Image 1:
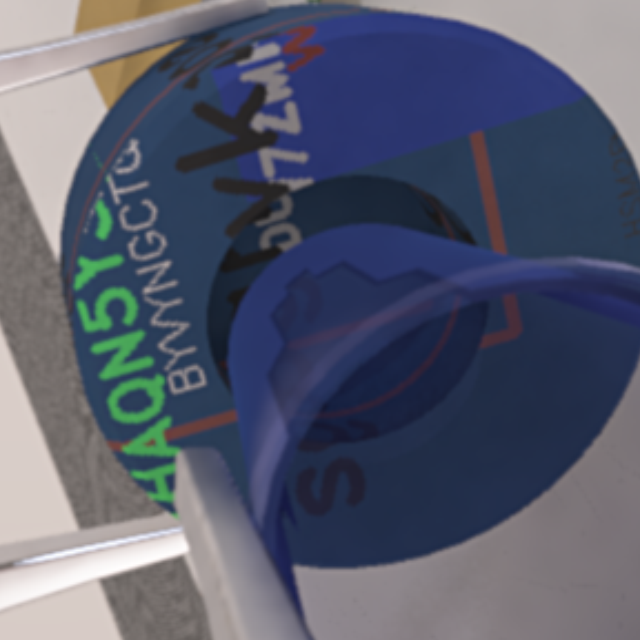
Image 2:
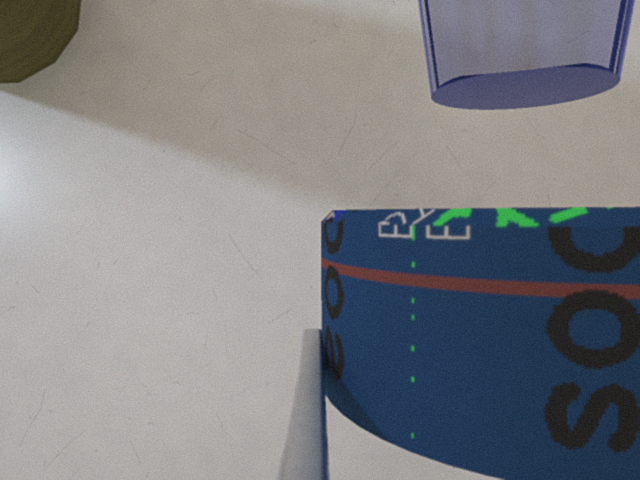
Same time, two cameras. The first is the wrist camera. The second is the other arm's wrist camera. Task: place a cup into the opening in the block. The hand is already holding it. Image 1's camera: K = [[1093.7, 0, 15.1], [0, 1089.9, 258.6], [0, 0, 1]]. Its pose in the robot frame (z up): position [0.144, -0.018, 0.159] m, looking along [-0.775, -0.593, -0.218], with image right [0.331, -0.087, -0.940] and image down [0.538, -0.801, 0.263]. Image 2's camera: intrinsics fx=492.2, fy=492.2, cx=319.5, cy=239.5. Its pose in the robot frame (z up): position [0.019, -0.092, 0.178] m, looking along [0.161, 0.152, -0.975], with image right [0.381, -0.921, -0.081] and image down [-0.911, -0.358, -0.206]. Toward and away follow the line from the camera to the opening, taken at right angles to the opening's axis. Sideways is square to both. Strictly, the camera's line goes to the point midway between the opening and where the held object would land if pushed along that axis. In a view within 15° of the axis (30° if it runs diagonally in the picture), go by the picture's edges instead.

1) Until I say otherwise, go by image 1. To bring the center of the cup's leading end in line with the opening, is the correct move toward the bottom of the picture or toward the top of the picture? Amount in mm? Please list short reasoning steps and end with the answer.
Leading end at [358, 350], opening at [347, 313]
Gap along the axis ≈ 19.5 mm
Pushed straight in, it lands at [308, 297]
Its miss has a component of 17.1 px toward the top of the picture
Scale that way ≈ 7.42 px/mm
Offset = 17.1 / 7.42 = 2.3 mm
Answer: down, 2.3 mm
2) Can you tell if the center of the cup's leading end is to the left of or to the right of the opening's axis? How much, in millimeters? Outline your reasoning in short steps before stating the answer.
Leading end at [358, 350], opening at [347, 313]
Gap along the axis ≈ 19.5 mm
Pushed straight in, it lands at [308, 297]
Its miss has a component of 40.3 px to the left
Scale that way ≈ 7.75 px/mm
Offset = 40.3 / 7.75 = 5.2 mm
Answer: left, 5.2 mm
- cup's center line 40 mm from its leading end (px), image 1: [528, 533]
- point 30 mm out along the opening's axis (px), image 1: [440, 406]
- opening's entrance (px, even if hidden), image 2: [528, 208]
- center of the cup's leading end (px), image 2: [519, 92]
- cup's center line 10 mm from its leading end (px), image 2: [520, 30]
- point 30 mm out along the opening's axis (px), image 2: [531, 37]
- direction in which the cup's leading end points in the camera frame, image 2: [0.01, 1.00, 0.06]
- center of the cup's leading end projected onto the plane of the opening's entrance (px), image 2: [517, 208]
